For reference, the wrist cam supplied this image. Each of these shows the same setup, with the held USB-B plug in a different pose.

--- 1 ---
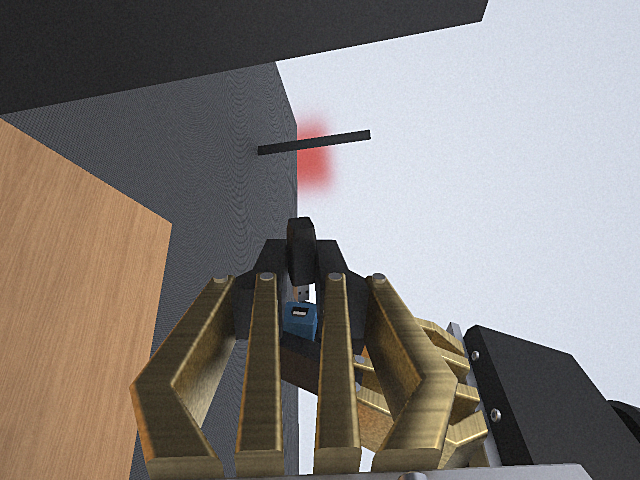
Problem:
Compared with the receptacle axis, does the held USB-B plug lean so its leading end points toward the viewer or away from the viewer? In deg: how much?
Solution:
Away, 9 degrees
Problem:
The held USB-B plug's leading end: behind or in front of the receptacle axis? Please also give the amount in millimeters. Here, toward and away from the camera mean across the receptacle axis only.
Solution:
Behind, 1 mm
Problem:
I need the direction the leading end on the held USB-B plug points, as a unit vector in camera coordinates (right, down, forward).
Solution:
[-0.03, 0.85, 0.53]

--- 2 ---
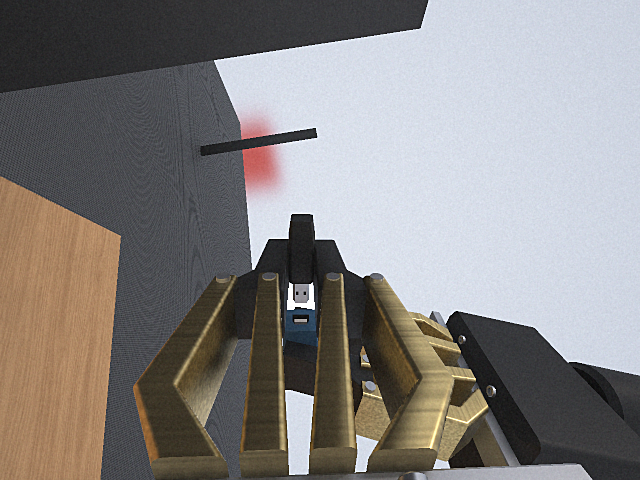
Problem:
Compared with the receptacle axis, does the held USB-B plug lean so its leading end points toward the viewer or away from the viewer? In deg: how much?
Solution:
0 degrees
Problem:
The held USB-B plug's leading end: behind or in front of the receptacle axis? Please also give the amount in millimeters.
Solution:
0 mm
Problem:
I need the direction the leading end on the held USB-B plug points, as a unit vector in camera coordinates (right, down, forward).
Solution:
[-0.04, 0.92, 0.40]

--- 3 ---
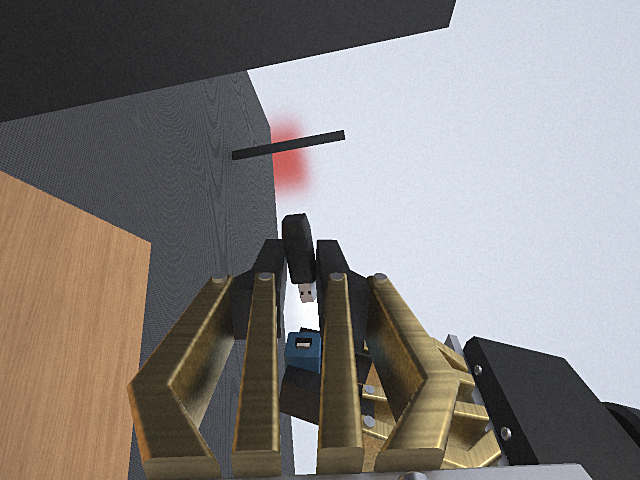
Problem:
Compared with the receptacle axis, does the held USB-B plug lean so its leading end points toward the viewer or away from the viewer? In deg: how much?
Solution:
Toward, 1 degree
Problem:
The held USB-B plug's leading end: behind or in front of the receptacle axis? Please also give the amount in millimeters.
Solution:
Behind, 6 mm
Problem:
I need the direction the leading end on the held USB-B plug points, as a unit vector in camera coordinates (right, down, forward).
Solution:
[0.14, 0.91, 0.38]

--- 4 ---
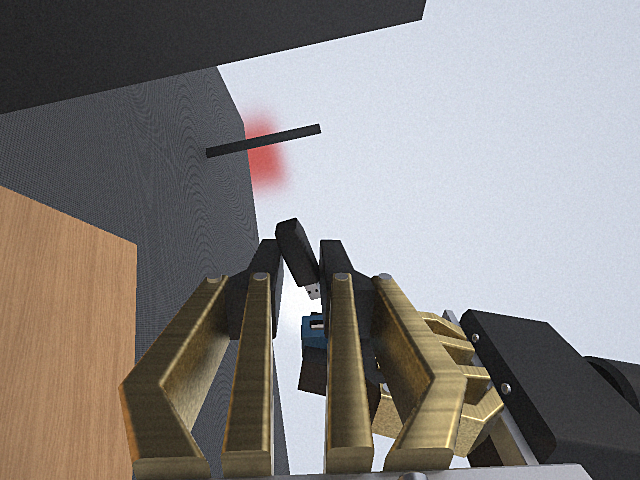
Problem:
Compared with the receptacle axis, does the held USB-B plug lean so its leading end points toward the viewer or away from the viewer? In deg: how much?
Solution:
Away, 9 degrees
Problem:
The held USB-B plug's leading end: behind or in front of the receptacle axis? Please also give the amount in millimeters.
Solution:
0 mm
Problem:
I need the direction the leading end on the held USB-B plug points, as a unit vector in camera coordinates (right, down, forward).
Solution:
[0.30, 0.79, 0.53]

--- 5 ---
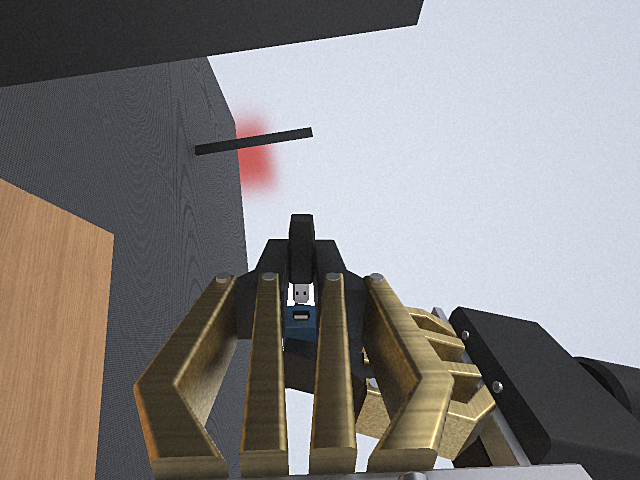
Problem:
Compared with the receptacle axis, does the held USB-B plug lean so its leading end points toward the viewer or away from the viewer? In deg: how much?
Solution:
0 degrees
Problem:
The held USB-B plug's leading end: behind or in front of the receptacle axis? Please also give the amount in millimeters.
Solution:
Behind, 3 mm
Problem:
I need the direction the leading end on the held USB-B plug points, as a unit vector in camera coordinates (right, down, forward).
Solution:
[-0.04, 0.92, 0.40]

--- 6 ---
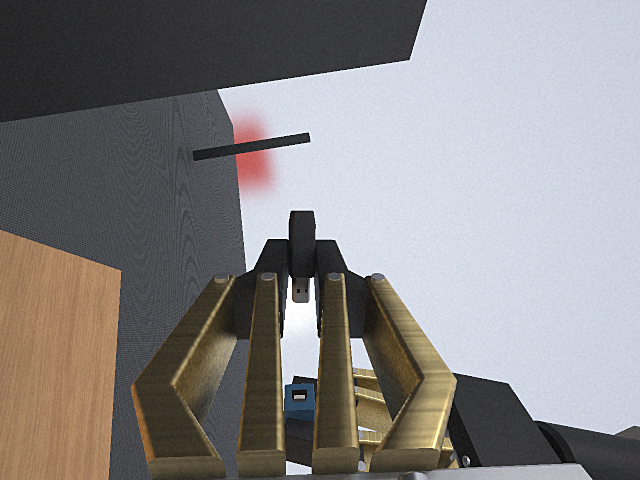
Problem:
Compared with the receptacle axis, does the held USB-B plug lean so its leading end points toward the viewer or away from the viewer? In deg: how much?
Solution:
Toward, 20 degrees
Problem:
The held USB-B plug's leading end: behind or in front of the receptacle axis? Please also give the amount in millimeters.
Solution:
In front, 3 mm
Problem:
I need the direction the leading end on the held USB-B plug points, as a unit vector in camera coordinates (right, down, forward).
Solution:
[-0.01, 1.00, 0.06]

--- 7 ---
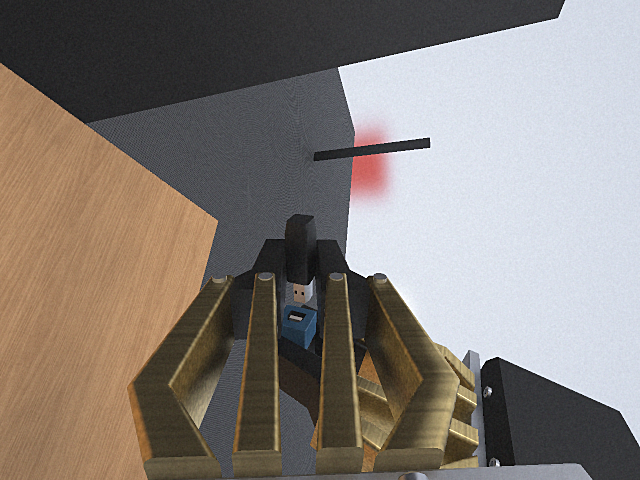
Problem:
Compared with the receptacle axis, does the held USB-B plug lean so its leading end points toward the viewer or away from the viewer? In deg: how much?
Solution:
Away, 3 degrees
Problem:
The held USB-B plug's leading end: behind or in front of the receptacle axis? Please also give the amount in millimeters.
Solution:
Behind, 1 mm
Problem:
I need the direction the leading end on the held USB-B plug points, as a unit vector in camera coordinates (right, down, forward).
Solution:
[-0.01, 0.90, 0.43]

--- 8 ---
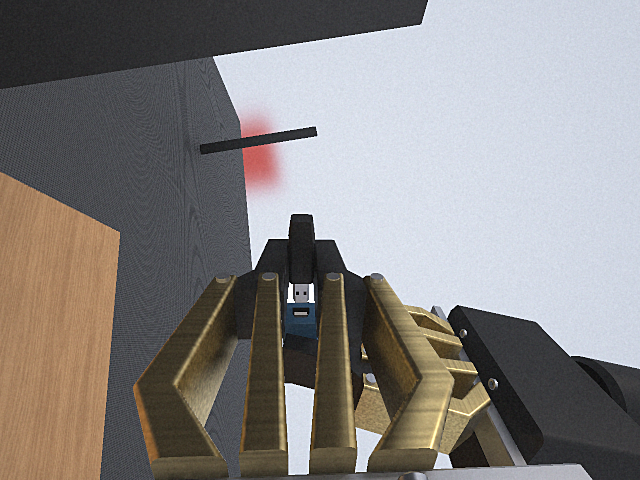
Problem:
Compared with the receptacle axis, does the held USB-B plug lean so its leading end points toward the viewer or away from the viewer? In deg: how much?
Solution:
0 degrees
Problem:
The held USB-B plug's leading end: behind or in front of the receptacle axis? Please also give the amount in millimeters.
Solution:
0 mm
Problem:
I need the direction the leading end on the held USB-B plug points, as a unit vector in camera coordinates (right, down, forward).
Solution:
[-0.03, 0.91, 0.40]
